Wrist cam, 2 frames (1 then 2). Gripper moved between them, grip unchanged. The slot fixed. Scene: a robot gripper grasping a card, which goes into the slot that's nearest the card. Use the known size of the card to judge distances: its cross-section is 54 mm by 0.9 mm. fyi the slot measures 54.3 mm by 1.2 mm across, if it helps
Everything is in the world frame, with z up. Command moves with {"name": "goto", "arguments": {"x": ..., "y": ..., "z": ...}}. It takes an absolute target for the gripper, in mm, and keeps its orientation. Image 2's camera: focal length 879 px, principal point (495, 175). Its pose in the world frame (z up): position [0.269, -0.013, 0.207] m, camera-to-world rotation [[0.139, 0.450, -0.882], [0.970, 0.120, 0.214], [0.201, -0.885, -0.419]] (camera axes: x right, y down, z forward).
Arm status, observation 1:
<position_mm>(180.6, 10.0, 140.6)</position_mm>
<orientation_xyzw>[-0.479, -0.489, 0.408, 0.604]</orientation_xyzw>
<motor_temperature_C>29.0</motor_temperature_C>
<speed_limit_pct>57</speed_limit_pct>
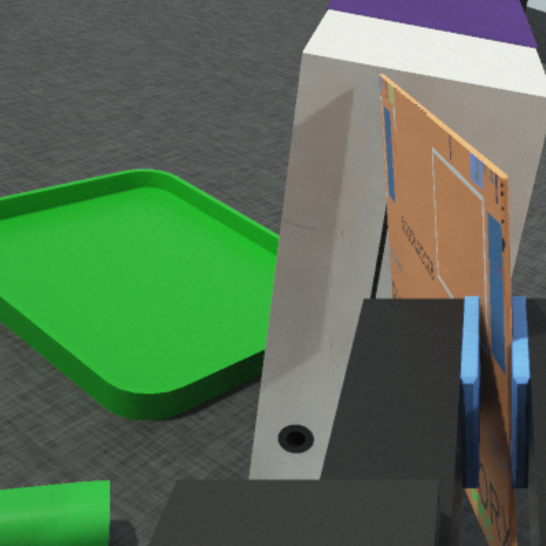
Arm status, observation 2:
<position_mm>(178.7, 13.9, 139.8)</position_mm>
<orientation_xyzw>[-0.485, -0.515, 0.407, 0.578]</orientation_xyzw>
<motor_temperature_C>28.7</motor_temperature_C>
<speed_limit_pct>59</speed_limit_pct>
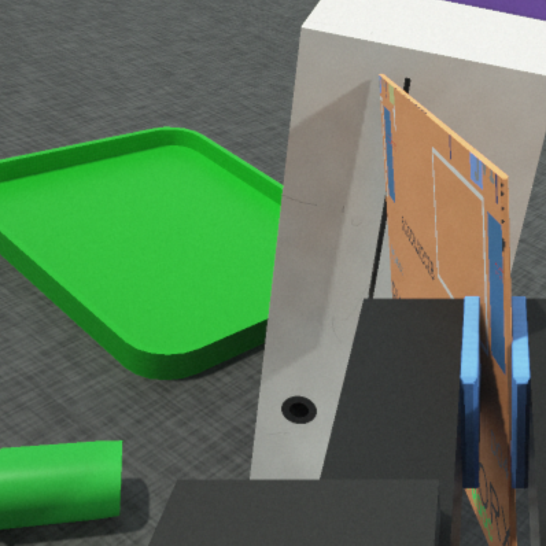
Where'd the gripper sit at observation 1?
(180.6, 10.0, 140.6)
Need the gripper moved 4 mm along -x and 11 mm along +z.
{"name": "goto", "arguments": {"x": 174.7, "y": 13.9, "z": 150.8}}
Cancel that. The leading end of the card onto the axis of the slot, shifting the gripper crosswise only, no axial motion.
{"name": "goto", "arguments": {"x": 178.6, "y": 13.3, "z": 138.2}}
